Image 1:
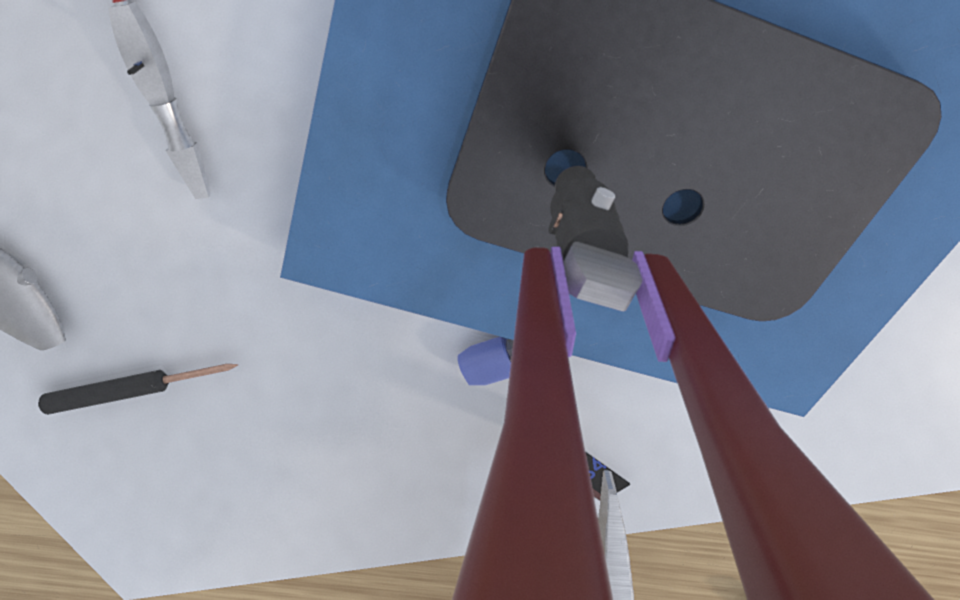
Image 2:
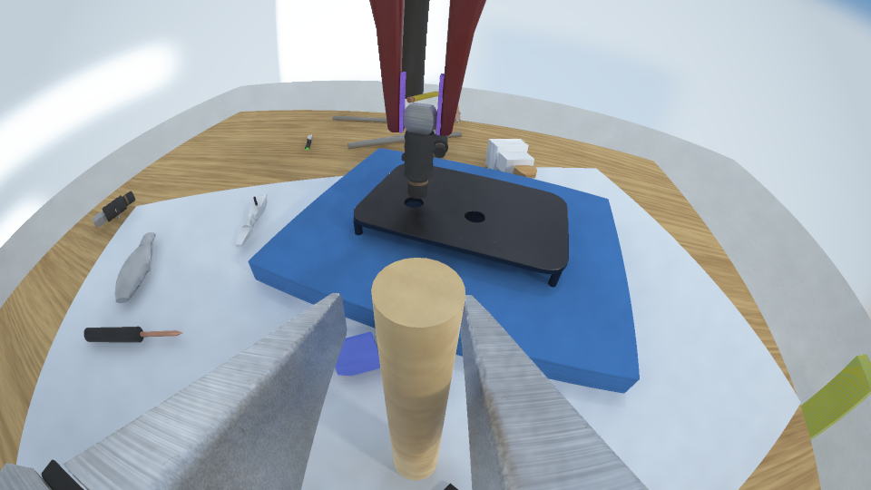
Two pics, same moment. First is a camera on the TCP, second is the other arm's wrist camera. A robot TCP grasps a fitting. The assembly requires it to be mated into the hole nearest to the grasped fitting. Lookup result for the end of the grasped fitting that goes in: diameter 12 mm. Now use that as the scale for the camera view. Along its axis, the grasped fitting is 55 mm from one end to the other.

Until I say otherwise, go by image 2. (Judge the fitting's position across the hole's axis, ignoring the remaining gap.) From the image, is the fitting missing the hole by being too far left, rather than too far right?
No

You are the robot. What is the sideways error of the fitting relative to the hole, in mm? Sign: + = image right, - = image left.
+2.2 mm

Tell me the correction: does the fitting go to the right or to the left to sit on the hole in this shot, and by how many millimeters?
To the left, 2.2 millimeters

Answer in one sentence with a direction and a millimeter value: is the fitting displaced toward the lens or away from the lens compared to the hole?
It is displaced 1.5 mm toward the lens.

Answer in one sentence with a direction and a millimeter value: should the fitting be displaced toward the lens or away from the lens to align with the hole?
It should be displaced 1.5 mm away from the lens.

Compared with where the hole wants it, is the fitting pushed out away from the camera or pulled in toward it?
Pulled in
